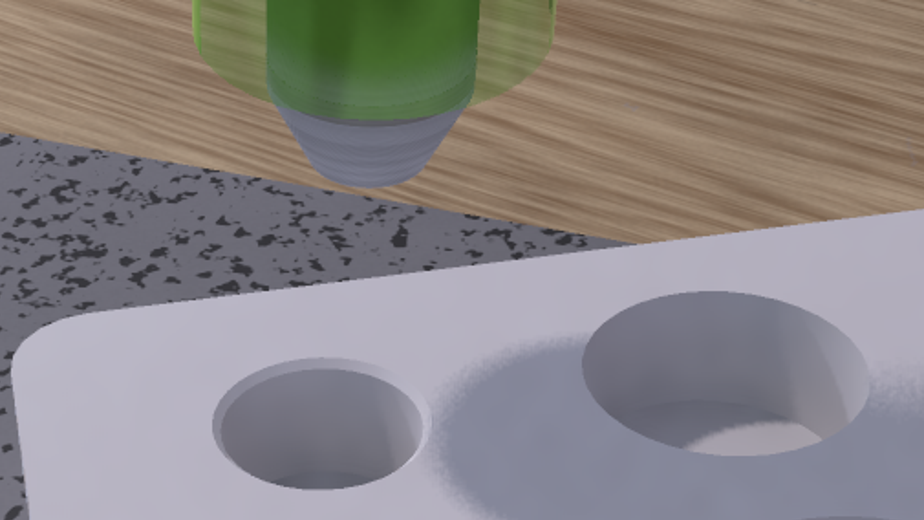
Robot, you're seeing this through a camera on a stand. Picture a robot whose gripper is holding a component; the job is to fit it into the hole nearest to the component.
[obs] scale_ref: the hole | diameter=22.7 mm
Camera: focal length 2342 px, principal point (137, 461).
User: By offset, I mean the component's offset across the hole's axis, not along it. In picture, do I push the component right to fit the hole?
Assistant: No
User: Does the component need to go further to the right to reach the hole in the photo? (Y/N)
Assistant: N
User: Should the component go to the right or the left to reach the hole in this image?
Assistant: The left
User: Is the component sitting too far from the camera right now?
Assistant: Yes
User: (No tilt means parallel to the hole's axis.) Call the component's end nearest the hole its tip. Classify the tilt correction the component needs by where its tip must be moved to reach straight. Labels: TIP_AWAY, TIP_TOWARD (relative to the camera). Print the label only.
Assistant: TIP_TOWARD
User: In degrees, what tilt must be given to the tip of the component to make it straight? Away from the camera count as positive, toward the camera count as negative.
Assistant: -2°
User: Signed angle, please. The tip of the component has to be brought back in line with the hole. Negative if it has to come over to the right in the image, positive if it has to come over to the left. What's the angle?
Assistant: -2°
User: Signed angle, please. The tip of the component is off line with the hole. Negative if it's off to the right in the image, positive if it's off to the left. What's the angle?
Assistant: 2°
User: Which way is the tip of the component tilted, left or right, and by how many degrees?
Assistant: Left, 2 degrees
